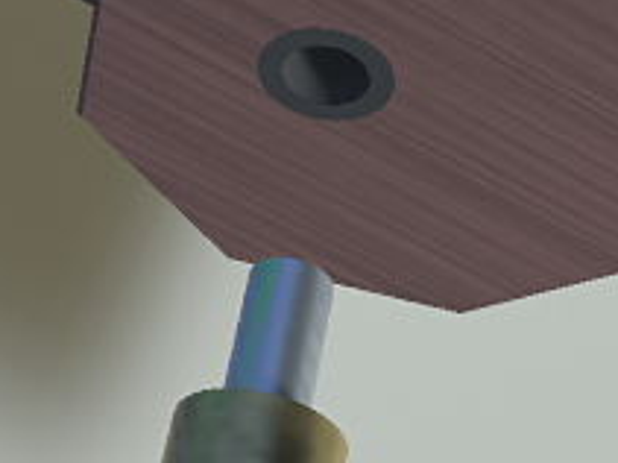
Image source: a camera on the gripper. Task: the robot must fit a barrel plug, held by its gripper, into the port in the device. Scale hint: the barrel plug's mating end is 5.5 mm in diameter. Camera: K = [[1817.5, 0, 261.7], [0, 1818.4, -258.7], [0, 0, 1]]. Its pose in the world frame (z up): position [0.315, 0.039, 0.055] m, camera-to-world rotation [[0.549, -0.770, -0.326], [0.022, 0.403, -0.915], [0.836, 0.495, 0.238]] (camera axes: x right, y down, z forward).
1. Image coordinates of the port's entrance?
(325, 75)
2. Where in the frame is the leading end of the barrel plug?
(294, 270)
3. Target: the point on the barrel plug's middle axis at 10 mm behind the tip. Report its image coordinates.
(263, 418)
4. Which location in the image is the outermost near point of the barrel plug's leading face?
(296, 254)
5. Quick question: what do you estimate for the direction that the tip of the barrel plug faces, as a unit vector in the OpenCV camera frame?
[0.20, -0.67, 0.71]
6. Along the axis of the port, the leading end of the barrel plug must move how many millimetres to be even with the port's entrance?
16.1 mm
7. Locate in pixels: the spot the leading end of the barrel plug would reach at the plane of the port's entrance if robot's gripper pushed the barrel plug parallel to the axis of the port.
(326, 75)
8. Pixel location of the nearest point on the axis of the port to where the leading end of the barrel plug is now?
(293, 270)
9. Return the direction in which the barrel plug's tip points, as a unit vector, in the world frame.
[0.39, -0.92, 0.00]
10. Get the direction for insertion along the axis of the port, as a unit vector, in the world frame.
[0.32, -0.95, 0.00]
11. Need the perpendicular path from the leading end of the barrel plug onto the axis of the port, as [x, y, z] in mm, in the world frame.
[0.0, 0.0, -0.1]
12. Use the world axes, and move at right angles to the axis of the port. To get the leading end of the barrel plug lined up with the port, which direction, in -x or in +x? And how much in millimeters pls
0.0 mm
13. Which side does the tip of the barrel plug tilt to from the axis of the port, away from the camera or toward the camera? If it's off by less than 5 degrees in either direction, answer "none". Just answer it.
none
